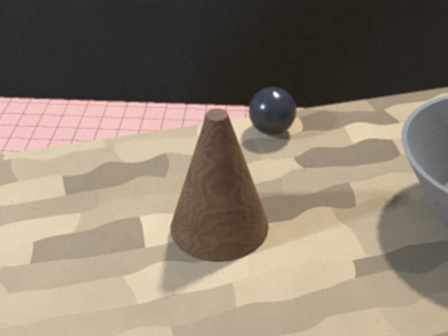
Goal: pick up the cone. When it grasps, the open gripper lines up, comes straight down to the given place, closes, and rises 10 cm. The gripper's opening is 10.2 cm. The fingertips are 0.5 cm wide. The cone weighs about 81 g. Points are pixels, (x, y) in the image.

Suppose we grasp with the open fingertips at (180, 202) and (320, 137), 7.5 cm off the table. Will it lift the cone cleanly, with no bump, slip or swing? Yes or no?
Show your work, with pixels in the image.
Way in: clear.
Between the pads: nothing. They close 2.4 cm to the side of it.
Answer: No
